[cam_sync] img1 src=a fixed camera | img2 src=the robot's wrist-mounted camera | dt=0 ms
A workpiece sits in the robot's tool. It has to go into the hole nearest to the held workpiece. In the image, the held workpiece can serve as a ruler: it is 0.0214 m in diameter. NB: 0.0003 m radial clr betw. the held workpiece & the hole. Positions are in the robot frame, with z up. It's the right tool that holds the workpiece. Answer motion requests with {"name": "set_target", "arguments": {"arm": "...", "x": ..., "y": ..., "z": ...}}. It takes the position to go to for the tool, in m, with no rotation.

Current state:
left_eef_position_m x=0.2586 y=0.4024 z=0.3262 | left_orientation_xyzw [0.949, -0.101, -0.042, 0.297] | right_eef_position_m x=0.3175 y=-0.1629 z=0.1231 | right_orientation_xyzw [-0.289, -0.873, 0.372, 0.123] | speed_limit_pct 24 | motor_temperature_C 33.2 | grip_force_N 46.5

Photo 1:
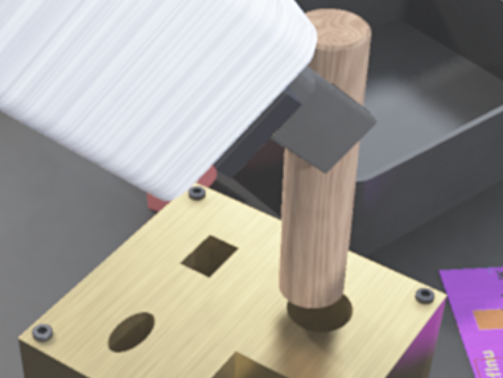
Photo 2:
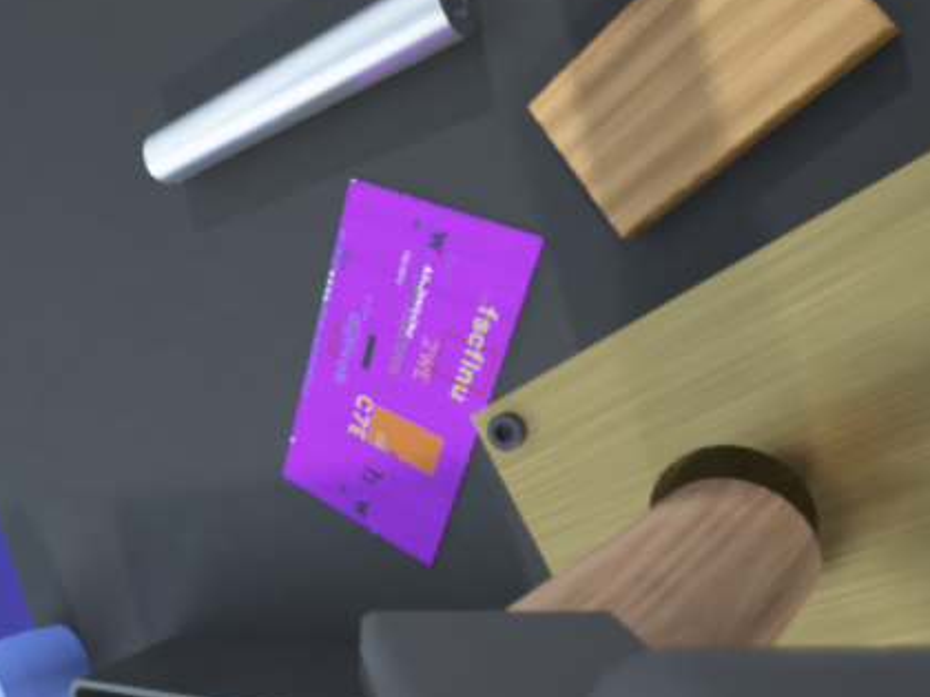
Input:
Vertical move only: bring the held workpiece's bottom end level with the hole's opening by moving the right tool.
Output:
{"name": "set_target", "arguments": {"arm": "right", "x": 0.3175, "y": -0.1629, "z": 0.1144}}
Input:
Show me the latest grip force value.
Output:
46.5 N
